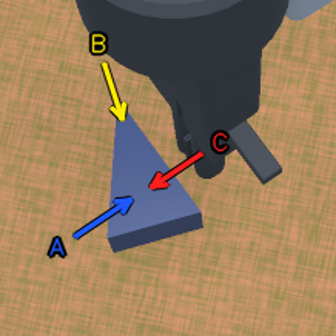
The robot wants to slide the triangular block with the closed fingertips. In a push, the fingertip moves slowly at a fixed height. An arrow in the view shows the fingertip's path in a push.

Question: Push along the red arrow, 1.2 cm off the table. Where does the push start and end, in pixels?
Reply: From [200, 154] to [152, 186]

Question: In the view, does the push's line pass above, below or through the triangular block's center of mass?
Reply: Through it

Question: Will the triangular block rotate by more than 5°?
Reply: No
